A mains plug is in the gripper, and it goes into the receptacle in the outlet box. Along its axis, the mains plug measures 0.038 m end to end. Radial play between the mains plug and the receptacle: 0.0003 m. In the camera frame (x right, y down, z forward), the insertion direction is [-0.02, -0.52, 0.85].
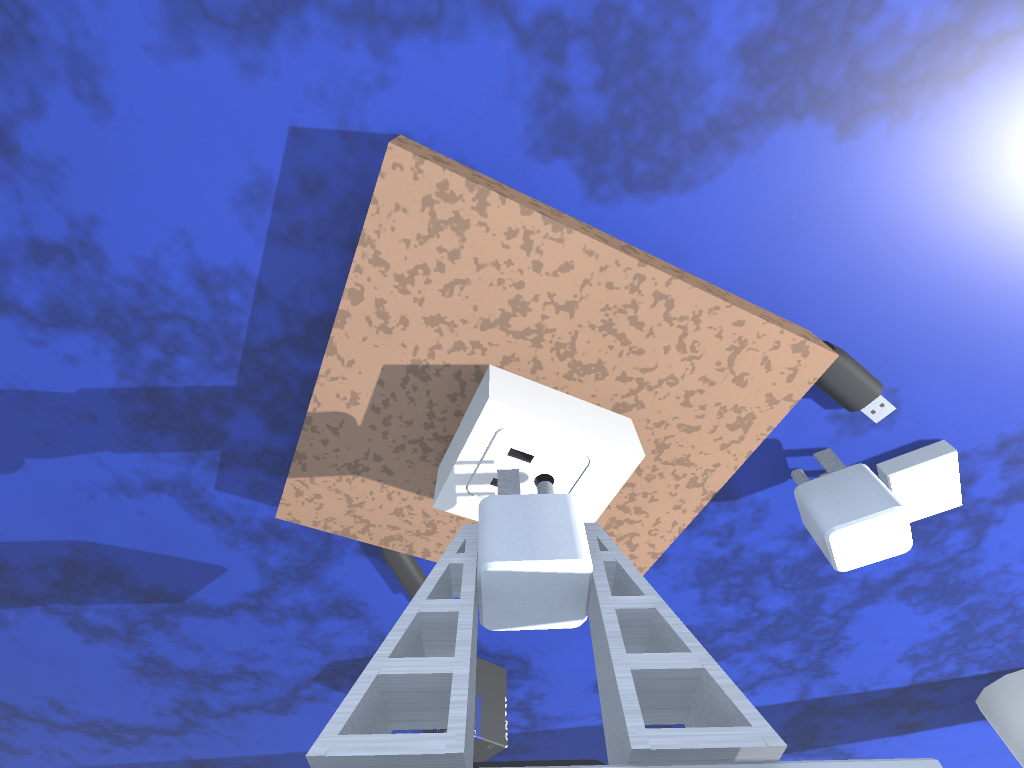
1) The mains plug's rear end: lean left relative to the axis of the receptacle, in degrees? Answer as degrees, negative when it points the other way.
-1

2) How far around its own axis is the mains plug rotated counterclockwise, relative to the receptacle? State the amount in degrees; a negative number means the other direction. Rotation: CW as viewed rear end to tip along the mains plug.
25

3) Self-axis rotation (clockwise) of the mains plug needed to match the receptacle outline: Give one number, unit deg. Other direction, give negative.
25

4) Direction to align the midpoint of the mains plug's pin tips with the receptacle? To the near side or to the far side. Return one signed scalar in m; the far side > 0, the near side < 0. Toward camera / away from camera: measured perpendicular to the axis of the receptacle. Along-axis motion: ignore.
-0.001

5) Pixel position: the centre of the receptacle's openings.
[527, 475]

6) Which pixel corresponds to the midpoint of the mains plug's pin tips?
[525, 486]

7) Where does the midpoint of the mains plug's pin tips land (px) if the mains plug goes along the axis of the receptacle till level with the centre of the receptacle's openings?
[524, 477]

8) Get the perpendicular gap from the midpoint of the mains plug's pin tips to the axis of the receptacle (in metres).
0.001
